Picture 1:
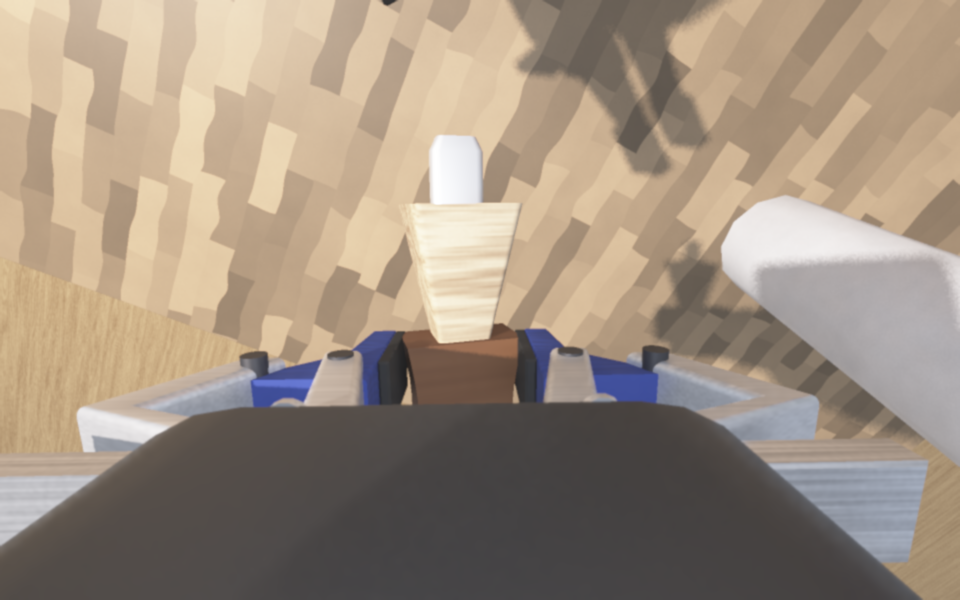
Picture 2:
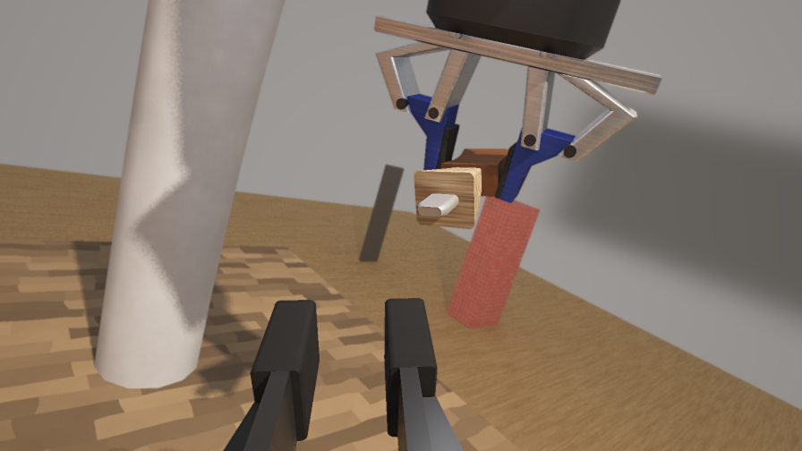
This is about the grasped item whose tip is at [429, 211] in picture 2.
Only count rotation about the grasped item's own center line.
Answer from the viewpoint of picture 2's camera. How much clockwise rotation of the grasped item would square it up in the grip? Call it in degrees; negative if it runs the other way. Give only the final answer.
16
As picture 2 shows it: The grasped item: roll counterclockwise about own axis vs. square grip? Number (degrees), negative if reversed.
16
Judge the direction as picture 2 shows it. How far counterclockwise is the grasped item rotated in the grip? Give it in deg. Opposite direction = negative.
16
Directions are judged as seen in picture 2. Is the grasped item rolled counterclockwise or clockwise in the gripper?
Counterclockwise
